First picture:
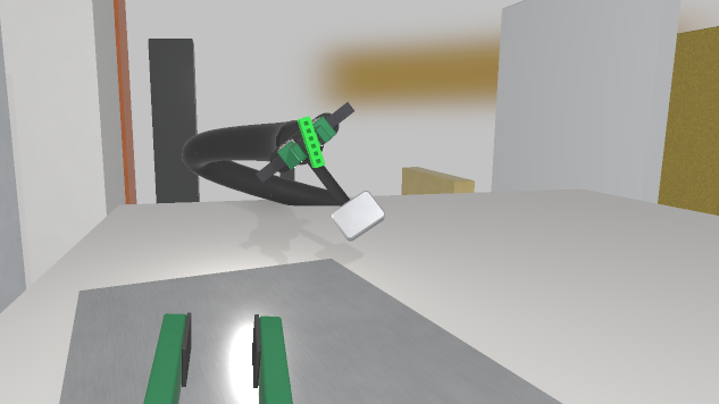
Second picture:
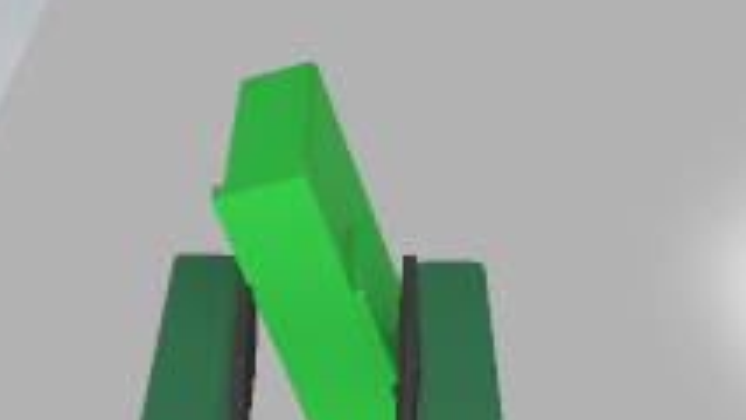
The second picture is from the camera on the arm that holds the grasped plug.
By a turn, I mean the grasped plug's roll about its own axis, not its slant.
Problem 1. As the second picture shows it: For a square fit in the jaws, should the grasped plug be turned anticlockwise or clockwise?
clockwise
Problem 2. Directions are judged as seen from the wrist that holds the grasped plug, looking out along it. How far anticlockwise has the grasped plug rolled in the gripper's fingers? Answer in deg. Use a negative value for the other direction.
20
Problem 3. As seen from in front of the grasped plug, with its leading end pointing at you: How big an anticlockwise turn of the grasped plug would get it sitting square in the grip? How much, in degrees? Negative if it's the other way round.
20
